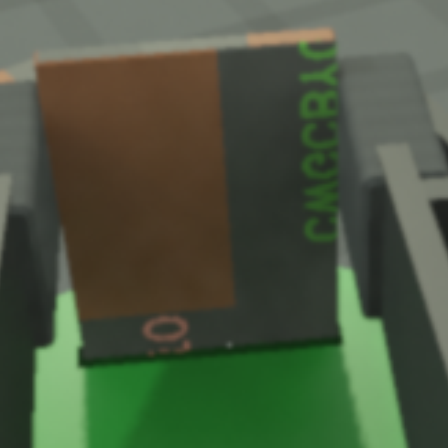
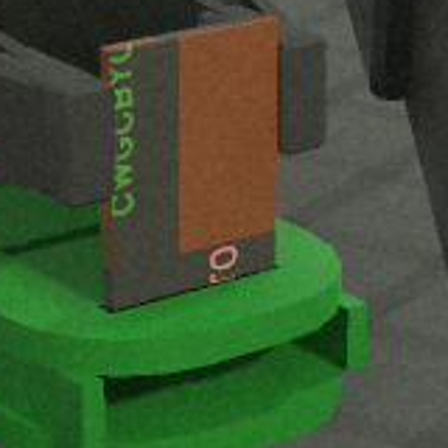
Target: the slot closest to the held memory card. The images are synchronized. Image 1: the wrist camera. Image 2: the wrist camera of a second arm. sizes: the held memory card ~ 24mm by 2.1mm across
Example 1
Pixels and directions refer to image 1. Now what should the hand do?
It's lined up and straight, so slide it straight in.
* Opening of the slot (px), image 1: (210,345)
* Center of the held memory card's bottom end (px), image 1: (211,341)
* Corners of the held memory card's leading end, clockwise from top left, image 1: (83,345), (336,322), (339,337), (83,360)
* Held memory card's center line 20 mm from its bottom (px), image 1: (196,167)
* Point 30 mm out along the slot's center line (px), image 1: (187,71)
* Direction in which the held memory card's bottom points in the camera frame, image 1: [0.03, 0.78, 0.62]
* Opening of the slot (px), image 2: (190,286)
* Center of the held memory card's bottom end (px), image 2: (191,286)
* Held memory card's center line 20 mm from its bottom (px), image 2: (190,128)
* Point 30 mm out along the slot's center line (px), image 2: (188,48)
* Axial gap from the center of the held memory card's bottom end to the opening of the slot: 0.2 mm
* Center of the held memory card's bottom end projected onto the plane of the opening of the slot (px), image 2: (191,287)
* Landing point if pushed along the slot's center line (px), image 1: (211,342)
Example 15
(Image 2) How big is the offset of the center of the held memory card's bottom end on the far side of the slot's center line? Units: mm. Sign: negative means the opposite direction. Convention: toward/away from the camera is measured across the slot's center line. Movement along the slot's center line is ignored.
-0.4
